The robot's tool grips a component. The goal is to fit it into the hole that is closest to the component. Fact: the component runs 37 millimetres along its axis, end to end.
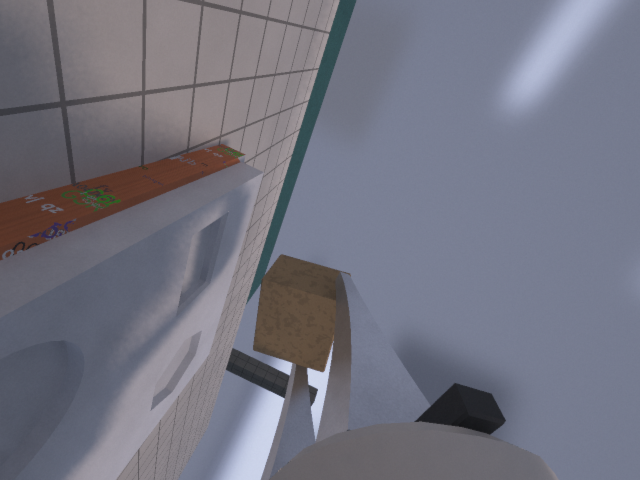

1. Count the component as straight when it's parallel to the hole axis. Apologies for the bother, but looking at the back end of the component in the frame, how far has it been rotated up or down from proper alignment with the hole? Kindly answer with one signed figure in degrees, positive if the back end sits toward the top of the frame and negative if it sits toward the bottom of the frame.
+8.4°

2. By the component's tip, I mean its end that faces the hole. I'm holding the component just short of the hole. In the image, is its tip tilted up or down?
Down

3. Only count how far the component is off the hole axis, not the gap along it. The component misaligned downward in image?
Yes

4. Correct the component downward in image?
No

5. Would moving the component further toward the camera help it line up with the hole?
Yes

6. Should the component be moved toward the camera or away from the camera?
toward the camera

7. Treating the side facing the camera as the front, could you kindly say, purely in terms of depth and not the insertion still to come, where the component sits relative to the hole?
Behind it

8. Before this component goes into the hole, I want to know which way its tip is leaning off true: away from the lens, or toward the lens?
Away from the lens

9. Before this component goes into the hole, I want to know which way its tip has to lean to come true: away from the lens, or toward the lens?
Toward the lens
